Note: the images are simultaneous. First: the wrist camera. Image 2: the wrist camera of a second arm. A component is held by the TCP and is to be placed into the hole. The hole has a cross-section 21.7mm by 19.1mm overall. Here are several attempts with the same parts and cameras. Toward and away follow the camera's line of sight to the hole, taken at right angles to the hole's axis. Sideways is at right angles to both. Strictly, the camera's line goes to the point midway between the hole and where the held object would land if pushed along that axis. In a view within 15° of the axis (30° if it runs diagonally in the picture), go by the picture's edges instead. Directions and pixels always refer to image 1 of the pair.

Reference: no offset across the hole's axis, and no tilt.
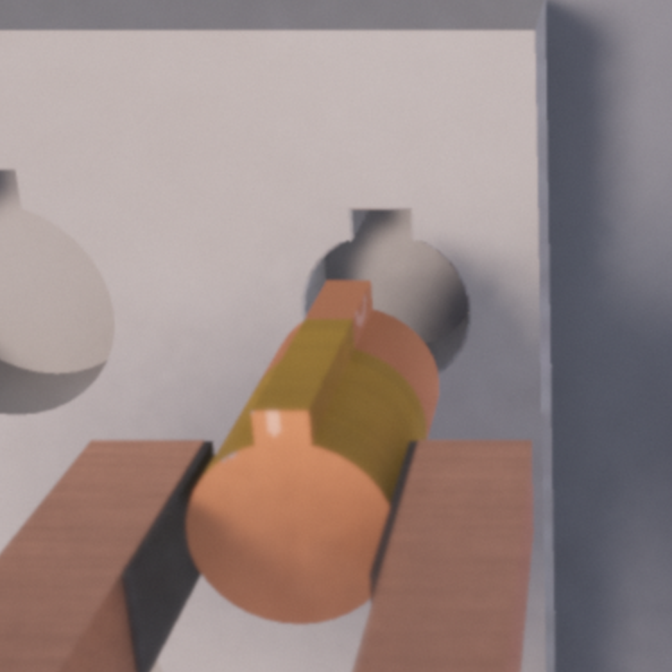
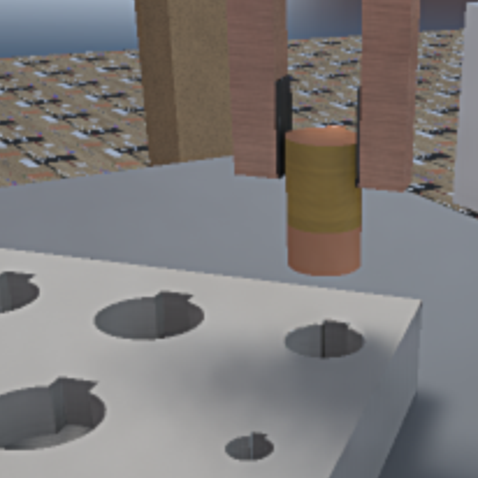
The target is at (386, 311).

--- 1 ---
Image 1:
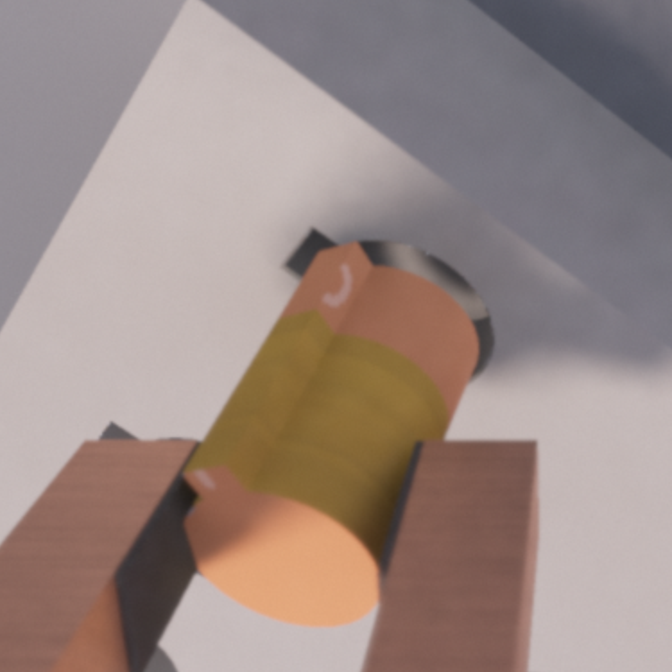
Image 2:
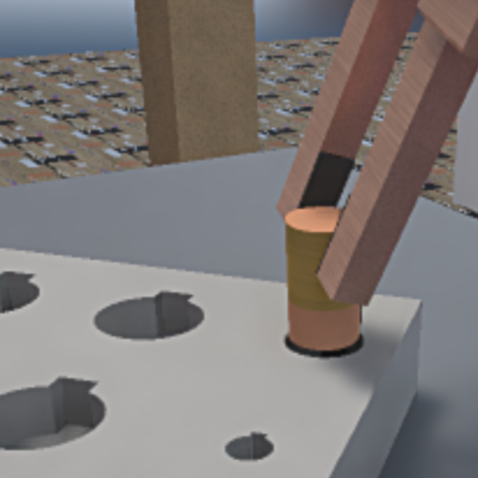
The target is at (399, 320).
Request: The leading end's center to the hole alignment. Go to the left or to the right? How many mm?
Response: 0 mm
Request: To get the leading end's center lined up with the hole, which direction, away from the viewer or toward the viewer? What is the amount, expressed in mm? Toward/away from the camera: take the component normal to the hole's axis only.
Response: 0 mm
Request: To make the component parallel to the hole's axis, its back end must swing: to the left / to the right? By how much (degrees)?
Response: 2° left
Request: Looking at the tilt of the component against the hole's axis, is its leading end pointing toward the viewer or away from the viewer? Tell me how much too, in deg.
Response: 0°
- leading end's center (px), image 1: (396, 333)
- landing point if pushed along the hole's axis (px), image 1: (402, 322)
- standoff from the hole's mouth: 2 mm

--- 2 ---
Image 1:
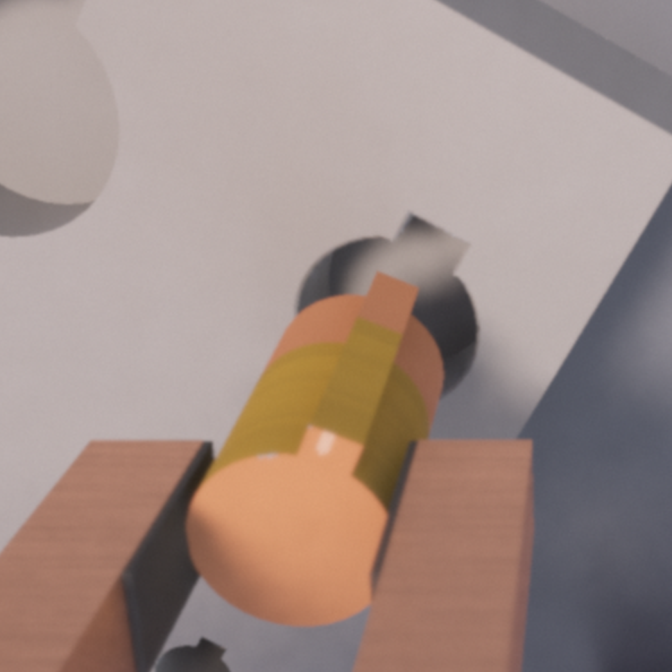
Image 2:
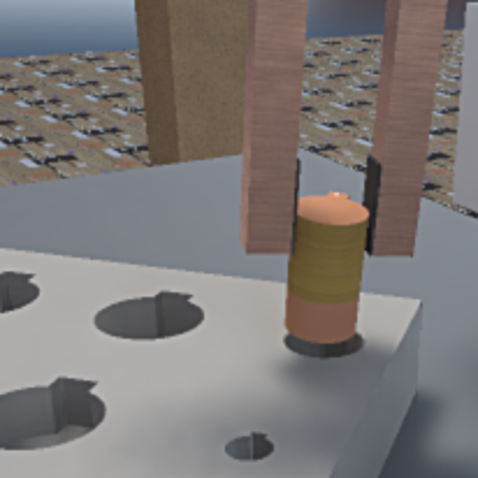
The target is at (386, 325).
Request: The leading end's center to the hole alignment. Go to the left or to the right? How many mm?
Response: 2 mm right
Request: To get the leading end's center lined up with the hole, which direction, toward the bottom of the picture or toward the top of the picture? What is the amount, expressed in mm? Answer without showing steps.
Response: 3 mm up
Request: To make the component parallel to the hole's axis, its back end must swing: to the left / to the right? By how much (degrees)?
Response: 4° left
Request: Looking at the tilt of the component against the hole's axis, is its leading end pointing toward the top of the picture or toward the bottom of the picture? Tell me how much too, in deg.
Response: 5° up
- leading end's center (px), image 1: (360, 370)
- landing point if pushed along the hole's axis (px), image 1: (372, 349)
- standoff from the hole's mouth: 5 mm

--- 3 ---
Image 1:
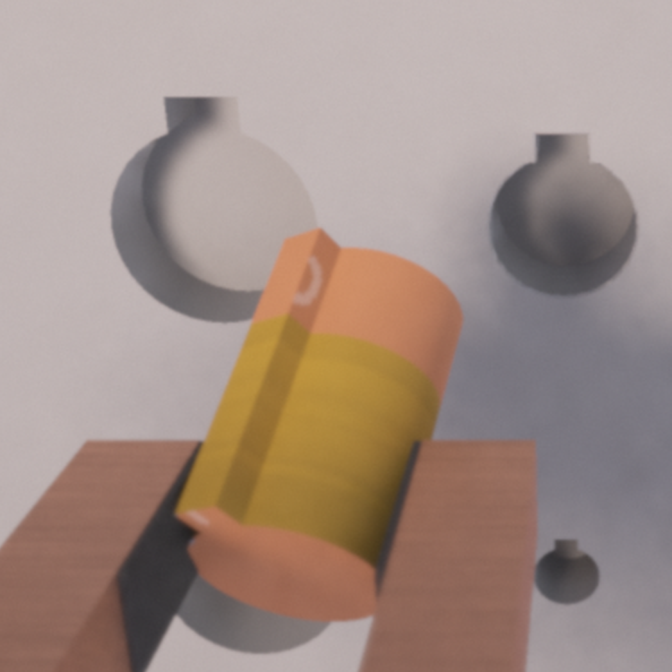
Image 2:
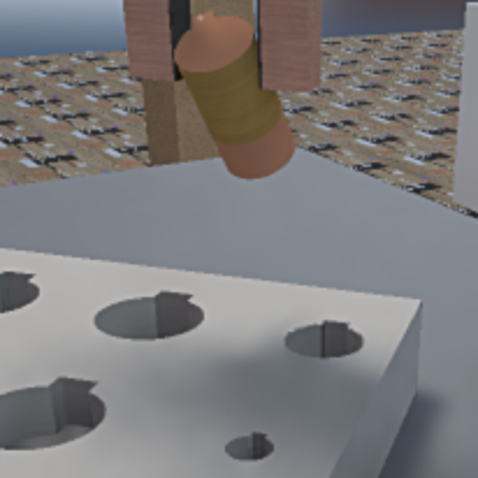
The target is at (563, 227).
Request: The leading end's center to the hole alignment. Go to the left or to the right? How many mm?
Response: 18 mm right
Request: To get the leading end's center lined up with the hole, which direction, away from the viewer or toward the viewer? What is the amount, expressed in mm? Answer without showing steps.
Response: 1 mm away
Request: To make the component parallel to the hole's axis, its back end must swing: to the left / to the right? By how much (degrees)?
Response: 0°
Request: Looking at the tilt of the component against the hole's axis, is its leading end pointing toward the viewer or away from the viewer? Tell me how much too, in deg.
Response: 31° toward
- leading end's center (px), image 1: (377, 304)
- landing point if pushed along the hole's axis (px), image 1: (431, 183)
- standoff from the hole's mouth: 42 mm
